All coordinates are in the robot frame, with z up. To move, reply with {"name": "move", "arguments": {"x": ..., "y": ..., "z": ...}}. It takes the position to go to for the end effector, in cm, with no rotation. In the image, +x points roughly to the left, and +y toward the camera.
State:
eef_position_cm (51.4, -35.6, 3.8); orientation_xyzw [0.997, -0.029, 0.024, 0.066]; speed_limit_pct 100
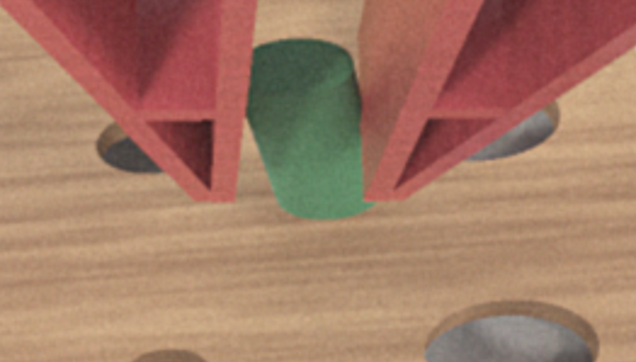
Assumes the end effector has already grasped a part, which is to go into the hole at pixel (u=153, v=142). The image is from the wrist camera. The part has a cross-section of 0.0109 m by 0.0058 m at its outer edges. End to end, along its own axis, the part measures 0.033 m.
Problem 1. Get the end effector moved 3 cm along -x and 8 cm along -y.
{"name": "move", "arguments": {"x": 48.4, "y": -43.6, "z": 3.8}}

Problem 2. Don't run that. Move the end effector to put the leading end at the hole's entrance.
{"name": "move", "arguments": {"x": 53.2, "y": -36.4, "z": 3.6}}
